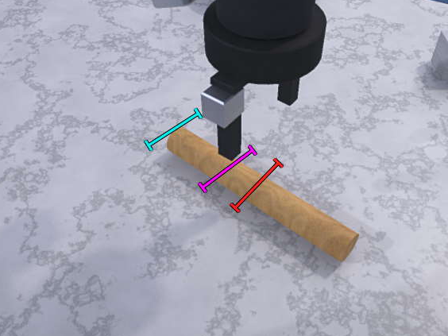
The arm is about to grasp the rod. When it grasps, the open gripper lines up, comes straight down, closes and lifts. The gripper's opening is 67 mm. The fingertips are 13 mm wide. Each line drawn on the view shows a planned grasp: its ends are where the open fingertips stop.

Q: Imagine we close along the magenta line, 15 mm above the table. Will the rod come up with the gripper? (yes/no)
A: yes
